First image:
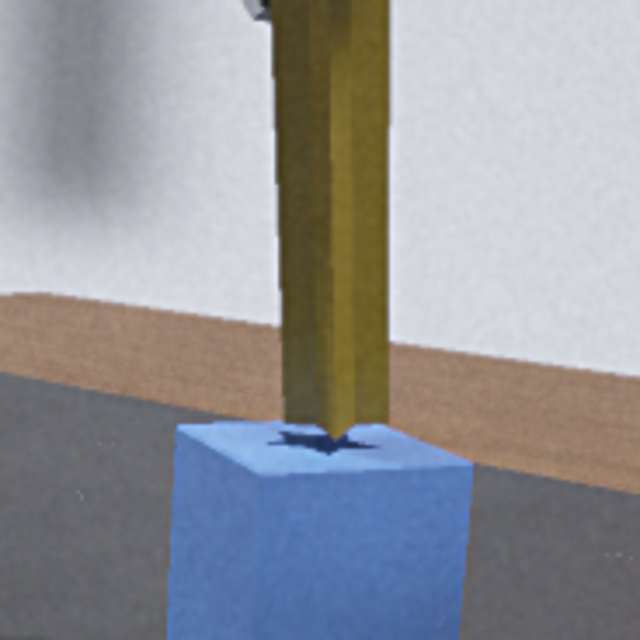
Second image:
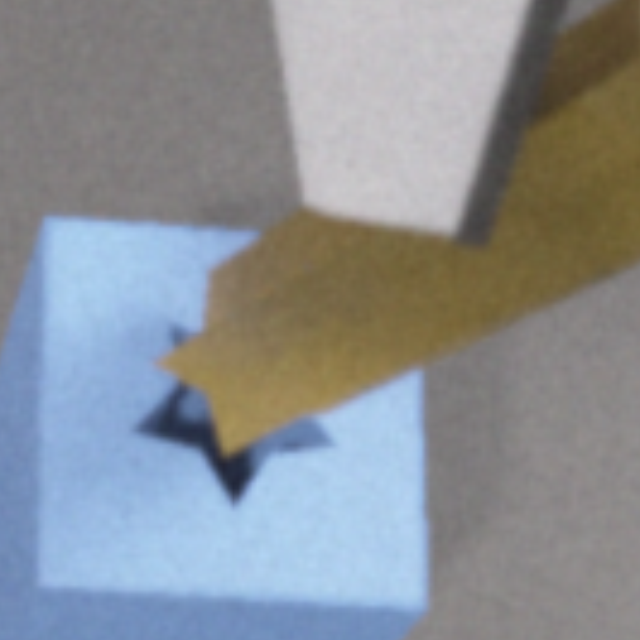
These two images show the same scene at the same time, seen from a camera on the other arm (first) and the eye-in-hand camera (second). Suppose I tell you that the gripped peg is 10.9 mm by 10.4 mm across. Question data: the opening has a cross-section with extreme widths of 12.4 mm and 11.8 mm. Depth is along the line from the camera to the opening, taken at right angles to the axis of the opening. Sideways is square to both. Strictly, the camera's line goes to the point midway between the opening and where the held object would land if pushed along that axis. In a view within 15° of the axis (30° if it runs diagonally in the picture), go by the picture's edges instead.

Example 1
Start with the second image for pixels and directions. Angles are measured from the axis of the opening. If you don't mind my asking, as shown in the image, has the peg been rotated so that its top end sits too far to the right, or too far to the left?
Its top end sits 13° too far to the right.

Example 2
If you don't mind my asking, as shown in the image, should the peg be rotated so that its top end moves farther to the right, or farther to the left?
Its top end should move 13° farther to the left.

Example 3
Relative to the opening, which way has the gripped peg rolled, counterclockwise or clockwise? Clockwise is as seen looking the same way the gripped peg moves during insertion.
clockwise

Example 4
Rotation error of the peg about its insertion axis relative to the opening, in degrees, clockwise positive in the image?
+10

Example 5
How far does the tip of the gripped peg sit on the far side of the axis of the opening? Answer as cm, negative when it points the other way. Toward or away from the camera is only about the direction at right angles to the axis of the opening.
+0.16

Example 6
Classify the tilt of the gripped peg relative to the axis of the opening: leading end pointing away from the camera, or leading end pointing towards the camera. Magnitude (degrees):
away, 5°

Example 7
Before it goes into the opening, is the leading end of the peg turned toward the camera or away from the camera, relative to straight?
away
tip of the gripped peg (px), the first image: (336, 416)
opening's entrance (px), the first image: (319, 441)
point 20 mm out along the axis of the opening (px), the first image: (332, 247)
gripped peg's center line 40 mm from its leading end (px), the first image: (330, 18)
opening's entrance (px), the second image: (234, 407)
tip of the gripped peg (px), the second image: (244, 361)
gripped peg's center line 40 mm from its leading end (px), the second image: (577, 172)
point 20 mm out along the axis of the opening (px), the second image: (313, 262)
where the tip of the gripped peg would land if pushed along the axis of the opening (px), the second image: (235, 378)
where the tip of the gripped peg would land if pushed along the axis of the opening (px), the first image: (335, 441)

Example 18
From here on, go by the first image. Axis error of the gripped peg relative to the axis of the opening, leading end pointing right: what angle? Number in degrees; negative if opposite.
+4

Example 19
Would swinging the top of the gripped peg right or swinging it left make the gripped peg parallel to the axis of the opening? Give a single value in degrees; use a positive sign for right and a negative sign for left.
+4
